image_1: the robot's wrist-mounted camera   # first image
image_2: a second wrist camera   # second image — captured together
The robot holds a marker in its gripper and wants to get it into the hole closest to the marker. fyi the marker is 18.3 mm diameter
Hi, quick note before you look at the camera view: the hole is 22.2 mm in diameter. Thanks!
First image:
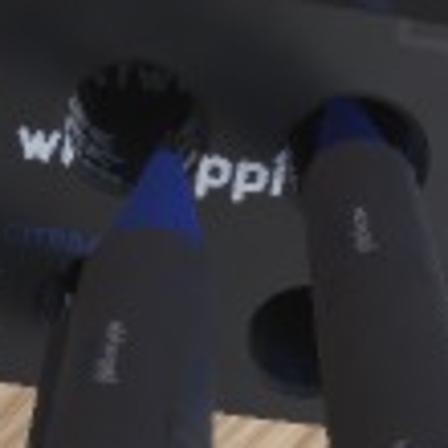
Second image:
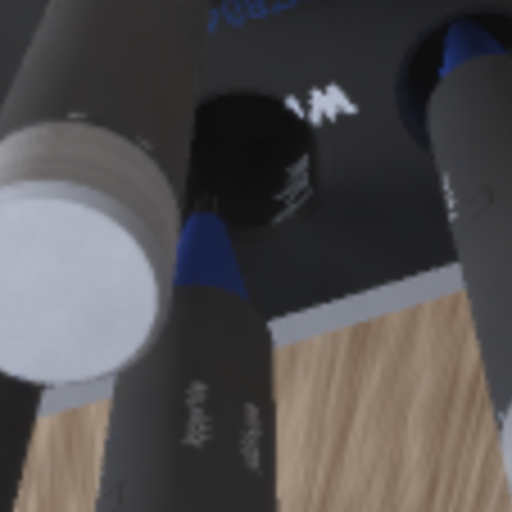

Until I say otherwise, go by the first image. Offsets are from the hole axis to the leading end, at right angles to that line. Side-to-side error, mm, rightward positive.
6 mm

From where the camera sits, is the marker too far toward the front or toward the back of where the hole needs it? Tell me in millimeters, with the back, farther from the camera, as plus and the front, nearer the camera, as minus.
-1 mm

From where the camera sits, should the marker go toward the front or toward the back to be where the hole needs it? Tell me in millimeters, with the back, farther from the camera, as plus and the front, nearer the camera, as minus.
+1 mm
